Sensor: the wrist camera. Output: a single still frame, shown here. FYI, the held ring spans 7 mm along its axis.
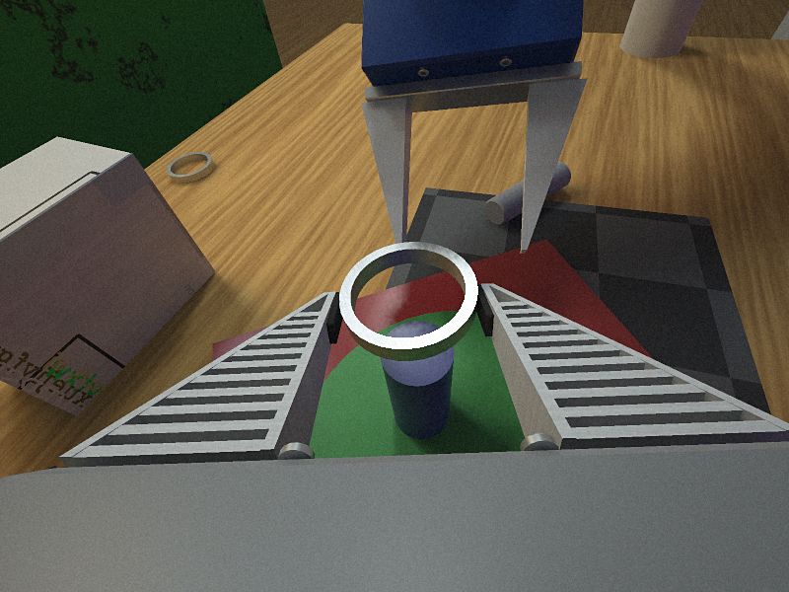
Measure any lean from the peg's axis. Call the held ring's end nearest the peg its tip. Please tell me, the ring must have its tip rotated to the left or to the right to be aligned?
To the left.
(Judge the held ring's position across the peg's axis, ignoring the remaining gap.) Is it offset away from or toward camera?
Away
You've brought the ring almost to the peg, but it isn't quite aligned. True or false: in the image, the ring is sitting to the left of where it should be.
True
